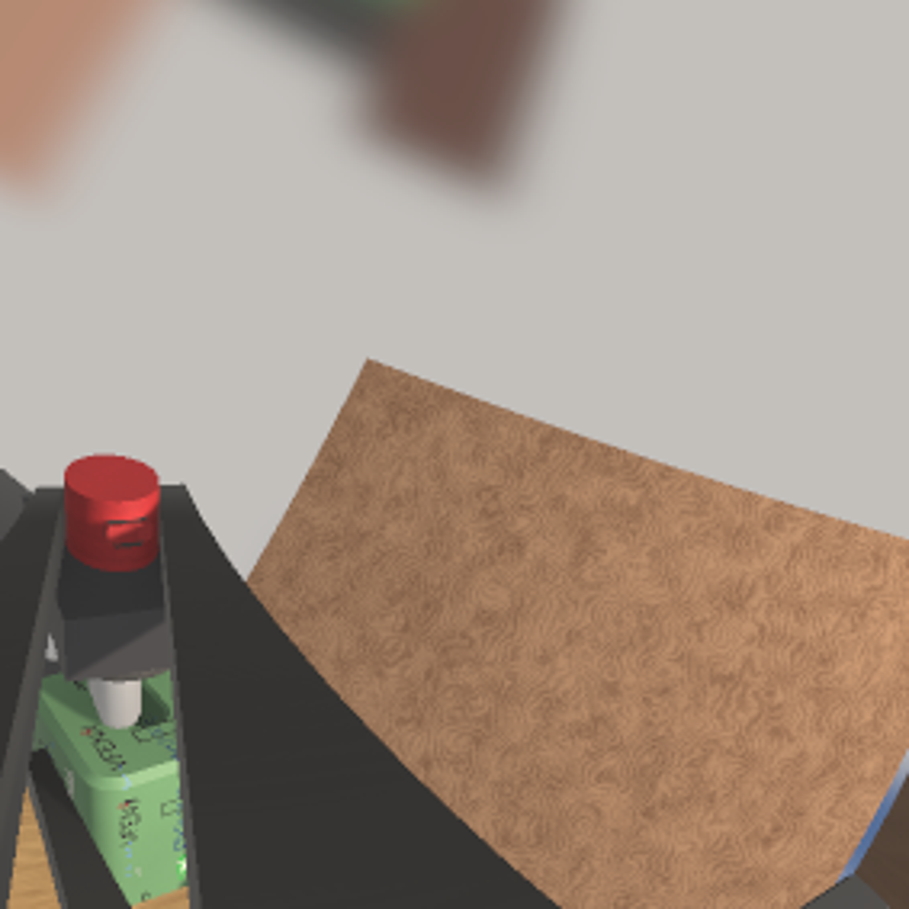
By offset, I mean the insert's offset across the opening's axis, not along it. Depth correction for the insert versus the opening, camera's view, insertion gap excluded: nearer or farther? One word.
farther

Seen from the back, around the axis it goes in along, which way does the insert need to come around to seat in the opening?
Counterclockwise

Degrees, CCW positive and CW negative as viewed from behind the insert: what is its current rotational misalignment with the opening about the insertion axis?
-11°

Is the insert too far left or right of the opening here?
left

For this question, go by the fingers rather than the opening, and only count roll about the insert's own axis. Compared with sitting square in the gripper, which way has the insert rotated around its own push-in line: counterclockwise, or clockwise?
It has rotated counterclockwise, by 15 degrees.
